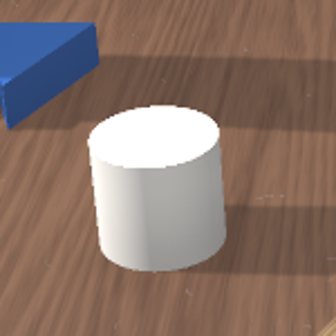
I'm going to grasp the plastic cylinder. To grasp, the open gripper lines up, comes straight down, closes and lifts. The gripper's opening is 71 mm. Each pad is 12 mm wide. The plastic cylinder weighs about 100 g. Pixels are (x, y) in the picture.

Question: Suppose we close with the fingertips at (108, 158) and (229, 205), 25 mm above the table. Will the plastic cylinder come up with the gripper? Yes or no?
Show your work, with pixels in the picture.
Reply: Way in: clear.
The fingers overlap it by 25 mm from their tips.
Width at the pads: 53 mm
Once gripped, the pads press on it head-on.
Weight: about 100 g
Center of mass: (158, 187), 6 mm horizontally from the middle of where it's gripped
The pads can hold that.
Answer: Yes
